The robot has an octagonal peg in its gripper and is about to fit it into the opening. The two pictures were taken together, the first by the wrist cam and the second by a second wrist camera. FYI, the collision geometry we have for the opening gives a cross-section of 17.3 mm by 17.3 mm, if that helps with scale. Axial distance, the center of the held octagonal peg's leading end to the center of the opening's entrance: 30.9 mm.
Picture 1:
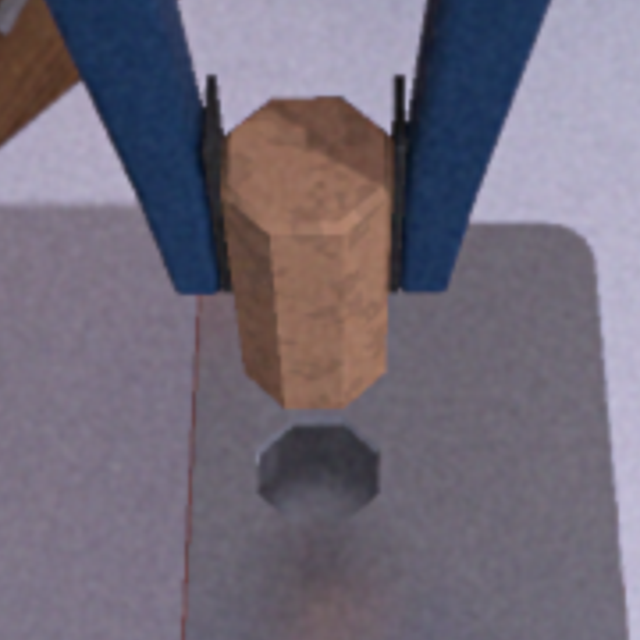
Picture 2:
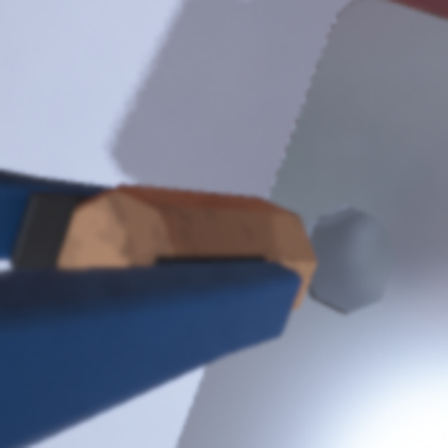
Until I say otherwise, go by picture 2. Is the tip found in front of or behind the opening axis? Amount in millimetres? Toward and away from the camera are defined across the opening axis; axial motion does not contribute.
0.0 mm
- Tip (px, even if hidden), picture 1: (314, 351)
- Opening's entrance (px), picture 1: (318, 469)
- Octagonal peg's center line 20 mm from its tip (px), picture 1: (310, 252)
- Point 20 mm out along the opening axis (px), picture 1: (316, 397)
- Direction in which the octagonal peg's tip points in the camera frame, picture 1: [0.01, 0.39, 0.92]
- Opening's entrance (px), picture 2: (345, 260)
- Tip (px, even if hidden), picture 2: (261, 261)
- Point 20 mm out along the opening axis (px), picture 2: (294, 260)
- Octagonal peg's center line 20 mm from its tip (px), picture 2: (188, 262)
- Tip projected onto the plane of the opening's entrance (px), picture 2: (345, 259)
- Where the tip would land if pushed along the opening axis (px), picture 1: (318, 469)
